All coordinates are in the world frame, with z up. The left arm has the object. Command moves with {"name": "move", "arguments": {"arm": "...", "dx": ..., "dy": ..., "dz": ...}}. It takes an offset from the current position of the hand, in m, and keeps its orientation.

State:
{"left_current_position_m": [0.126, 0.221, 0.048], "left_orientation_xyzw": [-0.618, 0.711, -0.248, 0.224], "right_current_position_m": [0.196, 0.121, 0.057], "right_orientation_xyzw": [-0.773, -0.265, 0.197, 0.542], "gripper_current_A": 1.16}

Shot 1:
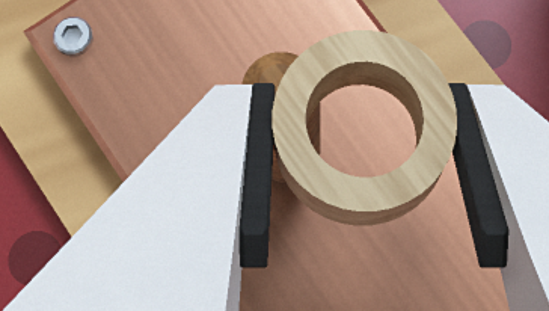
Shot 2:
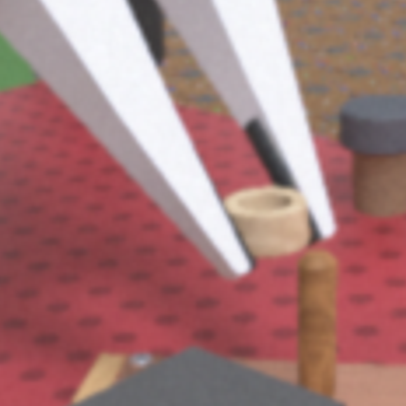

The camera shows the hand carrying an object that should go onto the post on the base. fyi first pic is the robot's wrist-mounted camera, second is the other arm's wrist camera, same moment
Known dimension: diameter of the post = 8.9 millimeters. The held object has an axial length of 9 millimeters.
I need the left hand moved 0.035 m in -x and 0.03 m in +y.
{"name": "move", "arguments": {"arm": "left", "dx": -0.035, "dy": 0.030, "dz": 0.000}}
